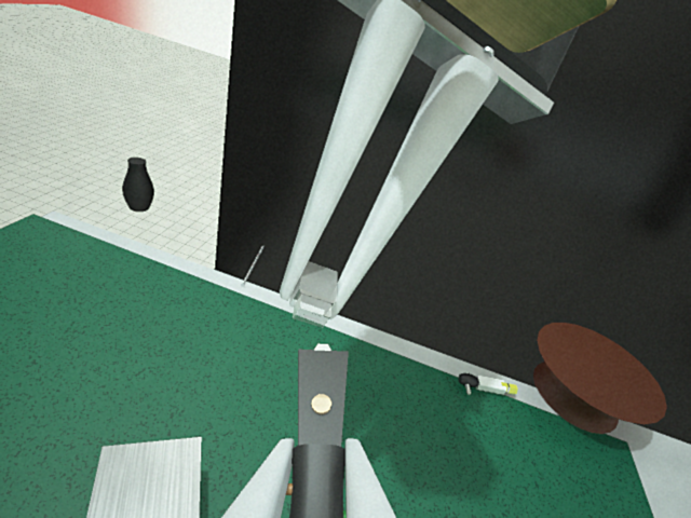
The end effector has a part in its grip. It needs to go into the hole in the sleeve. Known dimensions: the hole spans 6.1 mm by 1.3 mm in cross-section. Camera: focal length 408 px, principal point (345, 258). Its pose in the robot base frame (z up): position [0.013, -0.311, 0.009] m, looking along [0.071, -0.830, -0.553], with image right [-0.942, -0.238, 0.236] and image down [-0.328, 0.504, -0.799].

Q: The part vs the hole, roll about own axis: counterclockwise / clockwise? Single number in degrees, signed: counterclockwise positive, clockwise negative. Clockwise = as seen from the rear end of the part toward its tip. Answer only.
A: +22

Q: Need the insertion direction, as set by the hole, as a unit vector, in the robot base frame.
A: [0.28, -0.95, 0.12]

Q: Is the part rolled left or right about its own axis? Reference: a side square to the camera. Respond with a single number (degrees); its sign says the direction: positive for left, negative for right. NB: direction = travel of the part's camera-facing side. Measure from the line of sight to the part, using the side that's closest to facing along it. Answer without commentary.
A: -2

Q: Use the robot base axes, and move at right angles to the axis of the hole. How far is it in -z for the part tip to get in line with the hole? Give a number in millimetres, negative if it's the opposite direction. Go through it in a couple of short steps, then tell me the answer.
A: Move right ≈ -4.2 mm, along [-0.95, -0.26, 0.16]
Move away from the camera ≈ 11.5 mm, along [-0.12, -0.16, -0.98]
z: -4.2 × 0.16 + 11.5 × -0.98 = -11.9 mm
=> +11.9

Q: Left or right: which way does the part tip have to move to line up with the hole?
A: left

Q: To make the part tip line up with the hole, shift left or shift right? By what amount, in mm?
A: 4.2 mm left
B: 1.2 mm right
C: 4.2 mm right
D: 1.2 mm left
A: A

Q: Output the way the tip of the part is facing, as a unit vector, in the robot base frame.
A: [0.28, -0.95, 0.14]

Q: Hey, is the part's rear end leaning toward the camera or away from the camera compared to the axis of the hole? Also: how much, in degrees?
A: away, 1°

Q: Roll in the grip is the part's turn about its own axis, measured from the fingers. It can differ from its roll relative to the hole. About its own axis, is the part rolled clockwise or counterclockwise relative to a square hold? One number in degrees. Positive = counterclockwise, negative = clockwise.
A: -5

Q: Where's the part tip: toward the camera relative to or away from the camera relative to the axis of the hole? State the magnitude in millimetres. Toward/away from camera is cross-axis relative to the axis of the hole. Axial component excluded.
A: toward, 11.5 mm

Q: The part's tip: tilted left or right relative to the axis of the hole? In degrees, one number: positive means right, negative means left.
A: 0

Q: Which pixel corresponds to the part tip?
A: (323, 344)

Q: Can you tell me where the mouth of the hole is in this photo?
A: (311, 318)

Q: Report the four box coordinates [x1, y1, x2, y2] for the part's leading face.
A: [317, 343, 328, 345]

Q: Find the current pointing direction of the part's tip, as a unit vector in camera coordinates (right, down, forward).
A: [-0.01, -0.68, 0.73]

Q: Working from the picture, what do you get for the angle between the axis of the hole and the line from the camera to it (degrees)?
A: 50°
